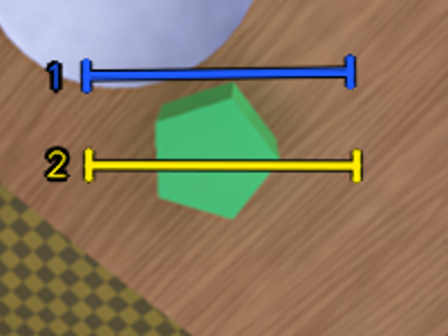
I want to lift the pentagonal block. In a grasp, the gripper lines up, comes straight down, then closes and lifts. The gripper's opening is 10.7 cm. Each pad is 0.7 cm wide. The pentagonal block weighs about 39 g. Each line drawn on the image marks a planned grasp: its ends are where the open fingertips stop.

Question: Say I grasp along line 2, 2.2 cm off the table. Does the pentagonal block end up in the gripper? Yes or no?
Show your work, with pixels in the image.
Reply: Open fingertips: [88, 165] and [356, 165]
Way in: clear.
The fingers overlap it by 0.5 cm from their tips.
Width at the pads: 4.6 cm
Once gripped, the pads press on it about 20° from head-on.
Weight: about 39 g
Center of mass: [212, 149], 0.4 cm horizontally from the middle of where it's gripped
The pads can hold that.
Answer: Yes
